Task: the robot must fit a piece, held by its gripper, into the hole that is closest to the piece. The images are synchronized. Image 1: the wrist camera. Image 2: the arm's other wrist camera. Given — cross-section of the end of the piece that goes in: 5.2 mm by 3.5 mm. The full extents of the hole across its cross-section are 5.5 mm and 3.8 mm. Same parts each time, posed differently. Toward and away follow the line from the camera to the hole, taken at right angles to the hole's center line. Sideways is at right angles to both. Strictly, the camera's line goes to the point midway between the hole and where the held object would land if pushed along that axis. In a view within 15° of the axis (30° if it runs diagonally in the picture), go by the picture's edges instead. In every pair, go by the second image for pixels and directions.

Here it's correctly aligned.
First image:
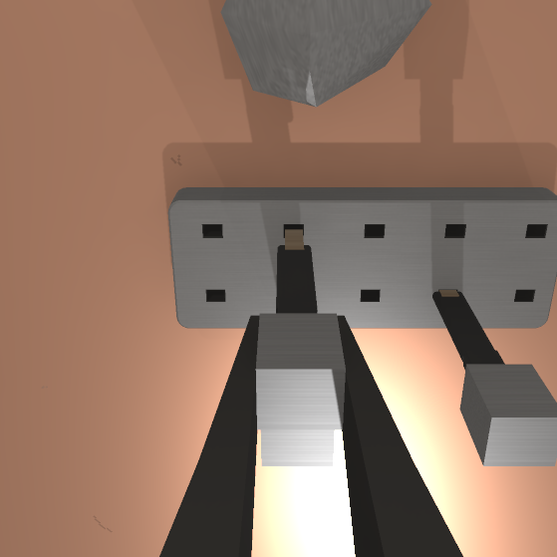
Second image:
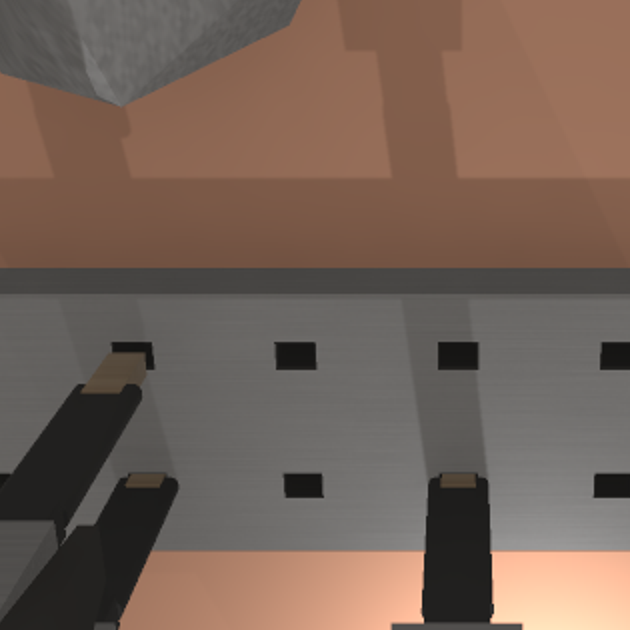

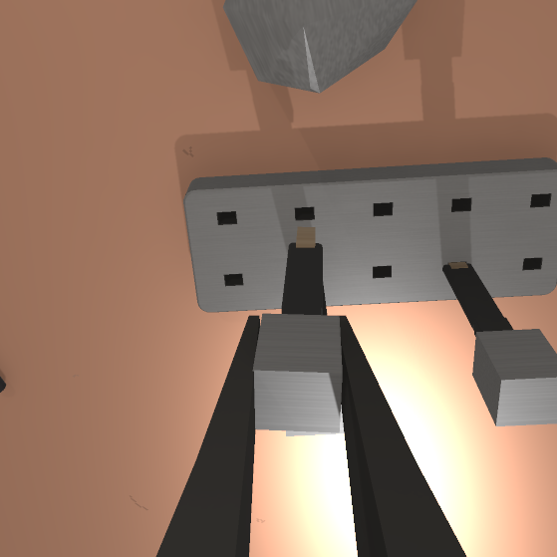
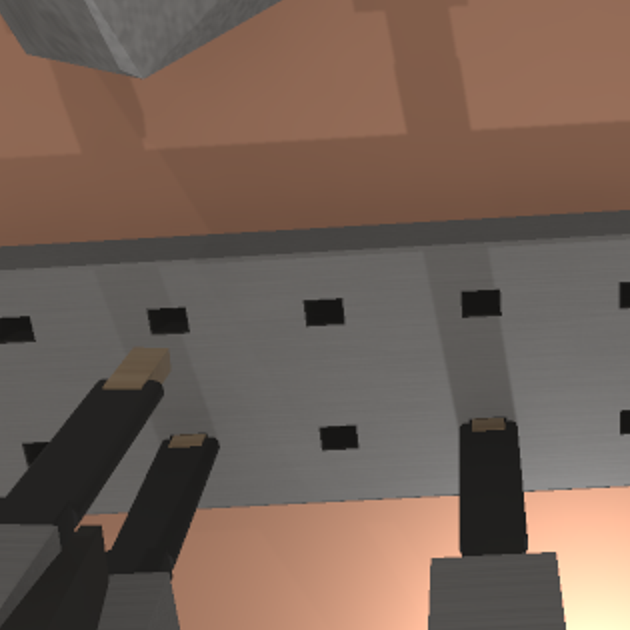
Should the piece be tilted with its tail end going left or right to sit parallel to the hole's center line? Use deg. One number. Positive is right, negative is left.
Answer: 3
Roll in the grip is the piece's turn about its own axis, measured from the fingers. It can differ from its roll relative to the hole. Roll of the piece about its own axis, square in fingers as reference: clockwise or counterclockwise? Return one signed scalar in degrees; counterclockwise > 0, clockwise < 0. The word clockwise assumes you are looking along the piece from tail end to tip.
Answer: 0
